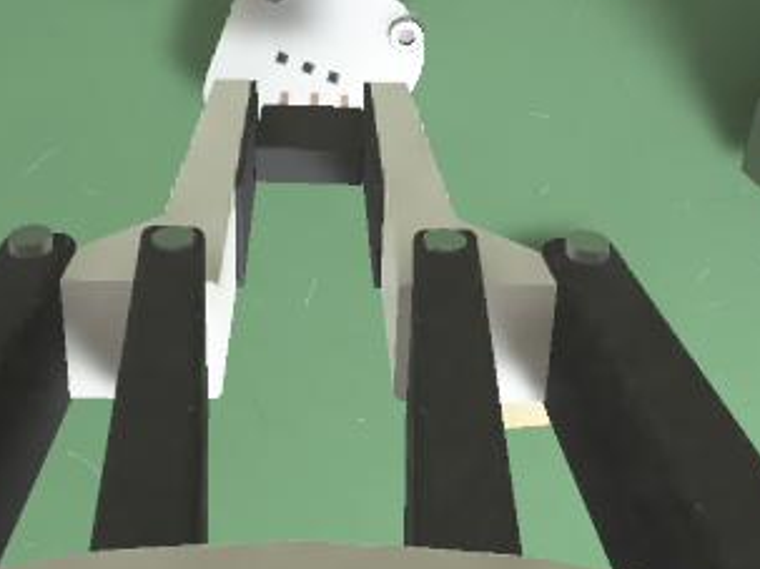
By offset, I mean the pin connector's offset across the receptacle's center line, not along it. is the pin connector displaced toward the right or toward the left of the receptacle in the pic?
toward the right
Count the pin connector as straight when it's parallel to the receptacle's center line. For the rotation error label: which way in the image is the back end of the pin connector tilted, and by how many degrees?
Left, 2°
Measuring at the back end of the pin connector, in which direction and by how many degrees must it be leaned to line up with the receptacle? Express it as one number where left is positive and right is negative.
-2°
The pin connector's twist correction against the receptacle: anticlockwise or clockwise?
The twist correction is clockwise.
